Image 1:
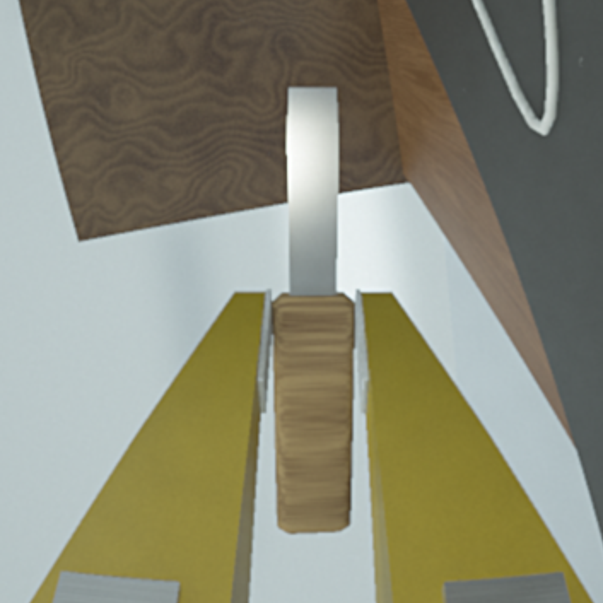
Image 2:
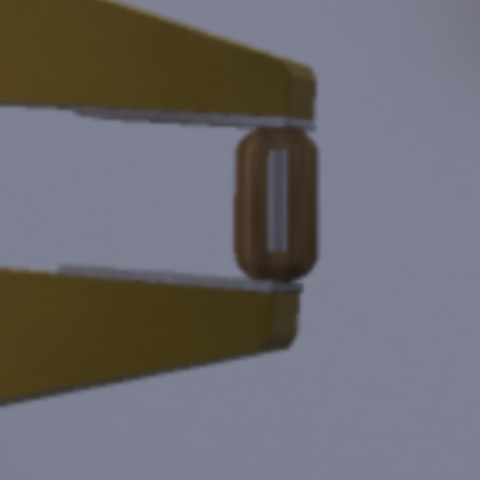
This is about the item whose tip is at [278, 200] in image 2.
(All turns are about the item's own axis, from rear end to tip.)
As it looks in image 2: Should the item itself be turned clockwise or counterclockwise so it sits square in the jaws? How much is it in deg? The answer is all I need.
clockwise, 4.5°

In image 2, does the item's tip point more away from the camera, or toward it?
toward

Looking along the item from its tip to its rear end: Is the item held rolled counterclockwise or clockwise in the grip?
counterclockwise

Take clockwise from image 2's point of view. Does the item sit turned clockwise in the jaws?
no
